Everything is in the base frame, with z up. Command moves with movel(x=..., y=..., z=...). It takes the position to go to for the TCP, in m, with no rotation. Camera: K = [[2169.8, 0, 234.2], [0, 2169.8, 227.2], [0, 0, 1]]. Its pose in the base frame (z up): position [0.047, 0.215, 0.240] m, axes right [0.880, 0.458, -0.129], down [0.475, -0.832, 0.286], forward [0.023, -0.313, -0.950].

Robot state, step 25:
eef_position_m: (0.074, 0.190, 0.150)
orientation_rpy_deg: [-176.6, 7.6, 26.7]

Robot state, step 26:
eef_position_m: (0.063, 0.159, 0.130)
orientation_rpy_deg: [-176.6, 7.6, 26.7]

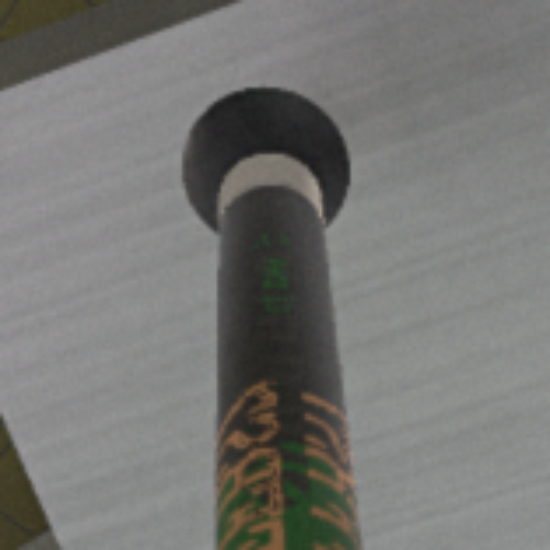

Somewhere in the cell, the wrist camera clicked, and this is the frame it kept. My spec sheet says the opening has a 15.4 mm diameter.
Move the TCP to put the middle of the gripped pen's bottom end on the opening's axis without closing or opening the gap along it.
movel(x=0.062, y=0.157, z=0.130)
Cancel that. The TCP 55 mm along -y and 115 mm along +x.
movel(x=0.178, y=0.104, z=0.130)
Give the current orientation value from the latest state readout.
[-176.6, 7.6, 26.7]
